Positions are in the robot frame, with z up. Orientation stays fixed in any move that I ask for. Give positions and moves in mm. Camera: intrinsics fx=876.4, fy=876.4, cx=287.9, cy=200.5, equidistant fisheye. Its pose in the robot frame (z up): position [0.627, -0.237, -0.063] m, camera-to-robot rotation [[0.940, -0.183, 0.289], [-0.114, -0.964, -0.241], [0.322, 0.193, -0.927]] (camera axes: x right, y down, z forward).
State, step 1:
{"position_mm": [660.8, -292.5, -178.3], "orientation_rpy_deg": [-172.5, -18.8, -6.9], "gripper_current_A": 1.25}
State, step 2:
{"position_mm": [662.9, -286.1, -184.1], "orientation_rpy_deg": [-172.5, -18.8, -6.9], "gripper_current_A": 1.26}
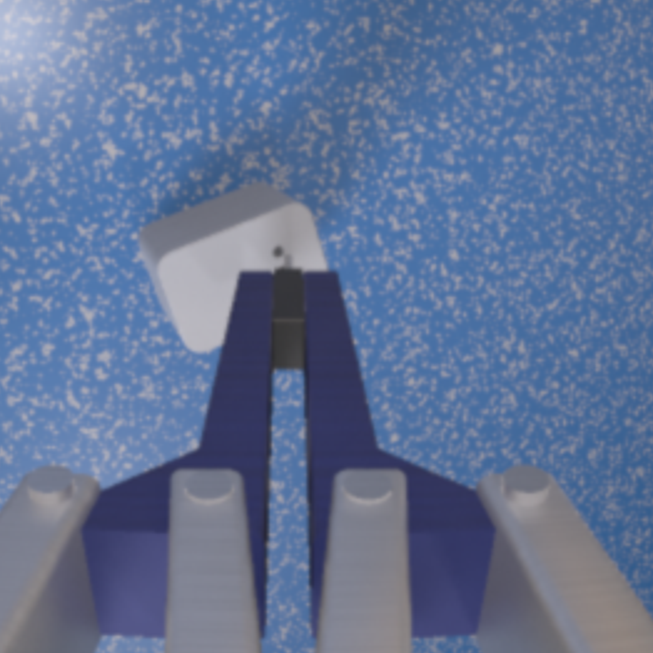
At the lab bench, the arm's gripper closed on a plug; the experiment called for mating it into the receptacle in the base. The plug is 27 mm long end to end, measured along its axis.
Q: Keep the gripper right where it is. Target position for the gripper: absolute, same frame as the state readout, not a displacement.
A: [662.9, -286.1, -184.1]
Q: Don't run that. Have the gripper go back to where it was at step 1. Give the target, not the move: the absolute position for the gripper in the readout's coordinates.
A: [660.8, -292.5, -178.3]
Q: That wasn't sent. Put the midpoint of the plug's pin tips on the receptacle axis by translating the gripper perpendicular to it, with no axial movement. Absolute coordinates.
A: [663.0, -286.0, -184.1]
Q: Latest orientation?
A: [-172.5, -18.8, -6.9]
